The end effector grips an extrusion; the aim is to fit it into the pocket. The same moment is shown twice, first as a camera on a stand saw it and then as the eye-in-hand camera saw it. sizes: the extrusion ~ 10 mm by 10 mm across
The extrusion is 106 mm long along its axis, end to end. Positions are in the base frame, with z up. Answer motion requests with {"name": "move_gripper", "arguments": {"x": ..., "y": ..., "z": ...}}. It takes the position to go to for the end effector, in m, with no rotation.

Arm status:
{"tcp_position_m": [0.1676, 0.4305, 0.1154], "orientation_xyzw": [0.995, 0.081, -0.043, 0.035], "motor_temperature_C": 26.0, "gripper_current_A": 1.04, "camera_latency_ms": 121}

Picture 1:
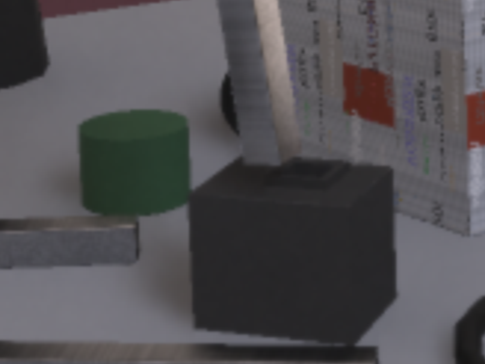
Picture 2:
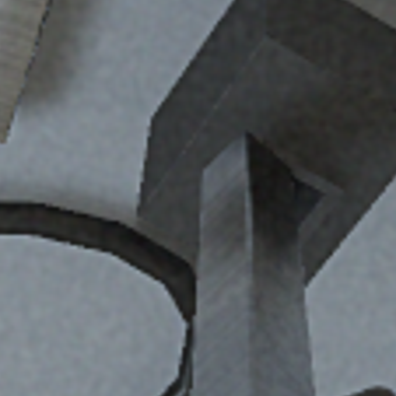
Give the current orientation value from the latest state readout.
[0.995, 0.081, -0.043, 0.035]
